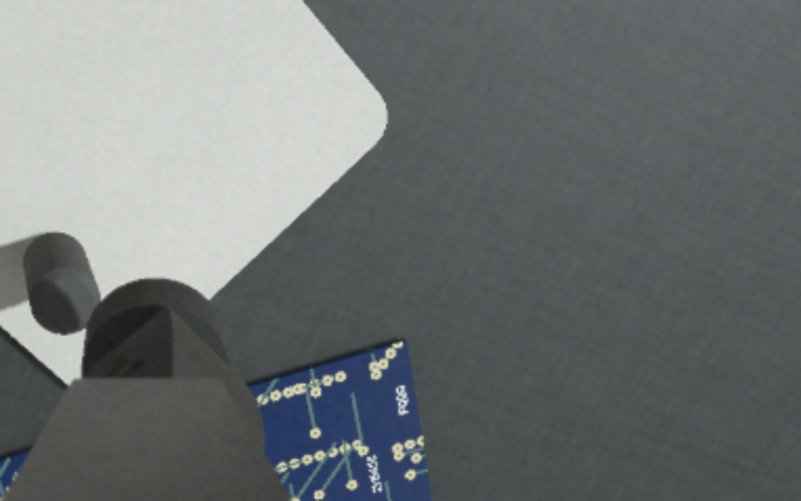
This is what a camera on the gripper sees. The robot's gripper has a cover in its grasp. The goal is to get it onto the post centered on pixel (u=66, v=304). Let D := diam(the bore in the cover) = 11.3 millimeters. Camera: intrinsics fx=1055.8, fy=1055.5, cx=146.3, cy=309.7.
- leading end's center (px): x=154, y=341
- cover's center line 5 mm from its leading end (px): x=155, y=357
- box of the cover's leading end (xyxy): [85, 277, 224, 403]
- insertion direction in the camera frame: [-0.16, -0.35, 0.92]
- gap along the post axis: 18.4 mm
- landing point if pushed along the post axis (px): x=134, y=296
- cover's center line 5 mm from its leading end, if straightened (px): x=161, y=355
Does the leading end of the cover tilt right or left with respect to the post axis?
right
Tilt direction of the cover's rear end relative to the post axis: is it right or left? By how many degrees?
left, 10°
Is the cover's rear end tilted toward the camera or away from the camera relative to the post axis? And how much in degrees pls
0°
